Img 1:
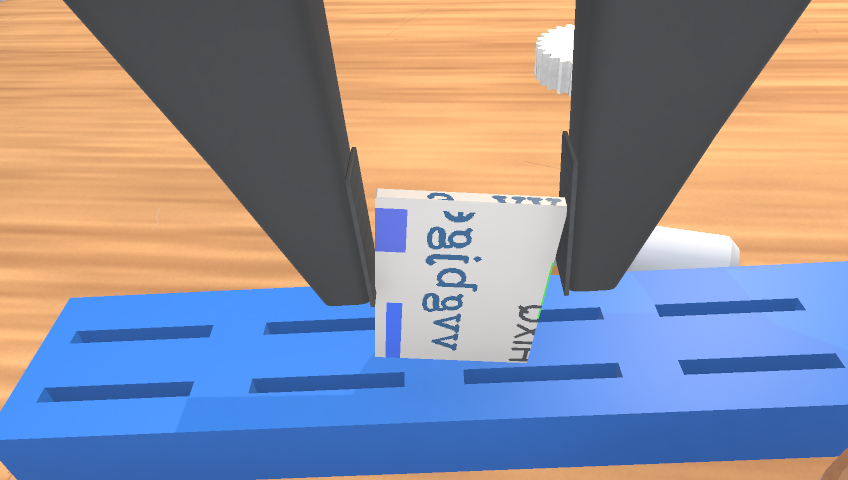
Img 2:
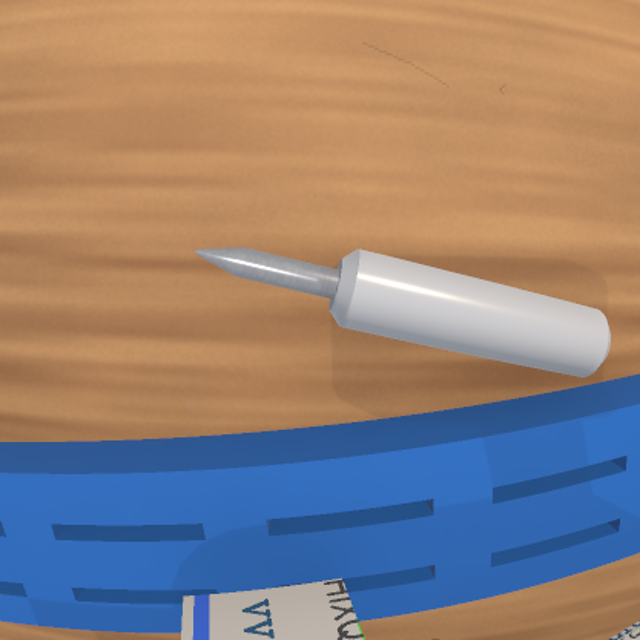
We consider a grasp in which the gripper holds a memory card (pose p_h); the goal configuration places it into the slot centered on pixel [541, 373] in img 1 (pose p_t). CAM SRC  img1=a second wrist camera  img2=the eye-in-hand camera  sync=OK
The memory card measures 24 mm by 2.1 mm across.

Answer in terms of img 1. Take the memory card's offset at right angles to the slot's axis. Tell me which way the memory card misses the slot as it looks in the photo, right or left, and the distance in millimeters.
Left, 14 millimeters

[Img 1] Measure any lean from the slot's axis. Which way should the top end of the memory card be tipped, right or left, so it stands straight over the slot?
It should be tipped left.

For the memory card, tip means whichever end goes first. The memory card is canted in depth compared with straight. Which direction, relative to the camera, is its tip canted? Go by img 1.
Away from the camera

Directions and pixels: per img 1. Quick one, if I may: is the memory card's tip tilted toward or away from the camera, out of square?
Away

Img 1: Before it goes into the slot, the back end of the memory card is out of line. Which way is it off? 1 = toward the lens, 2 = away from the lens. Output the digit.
1
